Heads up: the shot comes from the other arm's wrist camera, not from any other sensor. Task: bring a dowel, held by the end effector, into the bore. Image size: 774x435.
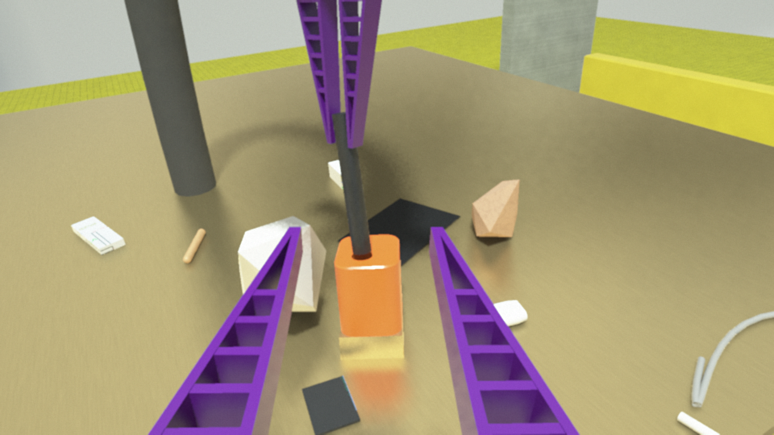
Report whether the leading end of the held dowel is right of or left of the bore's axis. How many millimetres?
0 mm
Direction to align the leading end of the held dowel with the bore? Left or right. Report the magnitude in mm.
0 mm
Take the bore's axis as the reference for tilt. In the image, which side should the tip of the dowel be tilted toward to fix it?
Left
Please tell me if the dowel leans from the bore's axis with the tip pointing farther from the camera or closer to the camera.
closer
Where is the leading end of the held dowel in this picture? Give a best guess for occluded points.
x=362, y=251
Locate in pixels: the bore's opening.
x=362, y=255
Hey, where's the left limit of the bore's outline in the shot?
x=351, y=256
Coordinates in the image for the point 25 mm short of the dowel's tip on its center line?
x=356, y=210
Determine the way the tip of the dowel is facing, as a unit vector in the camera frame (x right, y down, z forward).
[0.12, 0.95, 0.30]
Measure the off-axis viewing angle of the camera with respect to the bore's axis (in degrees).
65
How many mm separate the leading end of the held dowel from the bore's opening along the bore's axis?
3 mm
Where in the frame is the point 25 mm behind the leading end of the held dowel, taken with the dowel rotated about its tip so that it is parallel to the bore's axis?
x=358, y=211
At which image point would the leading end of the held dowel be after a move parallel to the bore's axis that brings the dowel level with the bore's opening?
x=362, y=255
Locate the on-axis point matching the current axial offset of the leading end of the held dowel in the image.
x=361, y=251
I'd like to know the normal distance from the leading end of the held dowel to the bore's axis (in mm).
0
